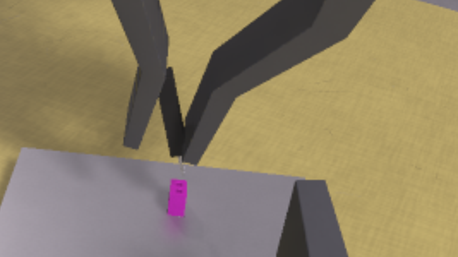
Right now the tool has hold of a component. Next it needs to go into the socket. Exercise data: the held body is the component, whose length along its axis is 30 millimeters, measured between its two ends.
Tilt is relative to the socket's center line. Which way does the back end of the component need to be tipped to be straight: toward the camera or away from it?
The back end needs to be tipped toward the camera.

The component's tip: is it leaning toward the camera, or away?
toward

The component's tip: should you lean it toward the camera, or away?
away

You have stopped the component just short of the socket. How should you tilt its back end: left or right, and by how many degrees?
Right, 16.7°

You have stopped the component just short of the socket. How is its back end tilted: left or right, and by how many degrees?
Left, 16.7°

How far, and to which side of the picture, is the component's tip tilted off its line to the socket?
16.7° to the right

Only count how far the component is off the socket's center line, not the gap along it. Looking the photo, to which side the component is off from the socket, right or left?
Right

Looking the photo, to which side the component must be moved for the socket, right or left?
Left

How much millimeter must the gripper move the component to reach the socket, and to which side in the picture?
0.7 mm to the left
